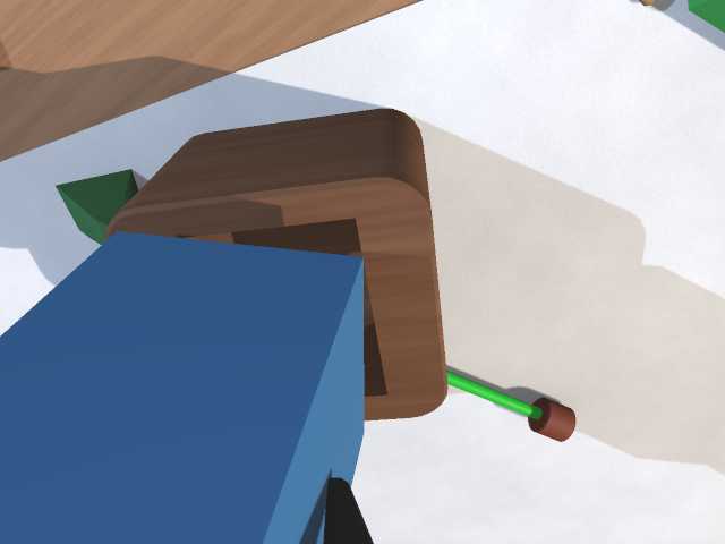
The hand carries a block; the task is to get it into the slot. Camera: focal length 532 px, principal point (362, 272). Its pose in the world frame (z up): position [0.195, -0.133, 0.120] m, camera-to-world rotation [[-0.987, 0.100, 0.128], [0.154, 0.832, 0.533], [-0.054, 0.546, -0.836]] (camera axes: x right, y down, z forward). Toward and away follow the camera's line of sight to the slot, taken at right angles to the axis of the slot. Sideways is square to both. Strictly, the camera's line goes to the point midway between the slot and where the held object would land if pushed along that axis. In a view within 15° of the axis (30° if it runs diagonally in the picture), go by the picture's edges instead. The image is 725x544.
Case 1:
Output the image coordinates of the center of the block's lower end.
(251, 340)
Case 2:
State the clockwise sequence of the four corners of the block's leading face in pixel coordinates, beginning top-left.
(117, 231), (363, 257), (364, 432), (170, 401)
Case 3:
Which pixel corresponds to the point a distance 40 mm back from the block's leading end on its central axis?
(161, 508)
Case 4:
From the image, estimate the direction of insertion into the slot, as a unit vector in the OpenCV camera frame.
[0.05, -0.55, 0.84]
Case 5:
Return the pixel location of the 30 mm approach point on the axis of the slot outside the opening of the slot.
(234, 425)
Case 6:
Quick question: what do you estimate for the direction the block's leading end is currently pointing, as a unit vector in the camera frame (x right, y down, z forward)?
[0.19, -0.57, 0.80]
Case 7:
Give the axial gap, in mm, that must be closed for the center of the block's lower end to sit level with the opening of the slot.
9.0 mm
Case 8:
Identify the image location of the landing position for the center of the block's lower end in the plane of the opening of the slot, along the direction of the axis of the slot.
(260, 315)
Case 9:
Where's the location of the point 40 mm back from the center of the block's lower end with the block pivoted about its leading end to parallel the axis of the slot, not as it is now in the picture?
(193, 506)
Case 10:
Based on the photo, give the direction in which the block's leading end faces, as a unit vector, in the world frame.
[-0.14, -0.01, -0.99]
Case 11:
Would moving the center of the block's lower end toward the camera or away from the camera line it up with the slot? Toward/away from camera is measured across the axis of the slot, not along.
away
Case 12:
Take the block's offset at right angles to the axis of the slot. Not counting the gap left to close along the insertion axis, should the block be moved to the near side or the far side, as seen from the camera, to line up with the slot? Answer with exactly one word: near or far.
far
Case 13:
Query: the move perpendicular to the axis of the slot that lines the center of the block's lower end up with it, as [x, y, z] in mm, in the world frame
[-0.6, 3.3, 0.0]
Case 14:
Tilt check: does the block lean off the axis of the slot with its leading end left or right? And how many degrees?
right, 7°
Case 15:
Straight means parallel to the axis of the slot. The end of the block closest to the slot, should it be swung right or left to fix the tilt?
It should be swung left.
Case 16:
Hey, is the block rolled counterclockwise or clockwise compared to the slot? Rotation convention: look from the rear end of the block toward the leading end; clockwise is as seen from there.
clockwise
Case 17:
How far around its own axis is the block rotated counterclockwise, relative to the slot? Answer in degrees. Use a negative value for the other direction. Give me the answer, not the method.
-9
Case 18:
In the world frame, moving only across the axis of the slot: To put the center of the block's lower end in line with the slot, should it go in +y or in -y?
+y
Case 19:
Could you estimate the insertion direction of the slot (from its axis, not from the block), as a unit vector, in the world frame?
[0.00, 0.00, -1.00]
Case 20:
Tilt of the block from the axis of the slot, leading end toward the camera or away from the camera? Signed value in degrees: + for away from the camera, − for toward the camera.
-5
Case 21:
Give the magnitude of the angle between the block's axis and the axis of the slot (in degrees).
8°
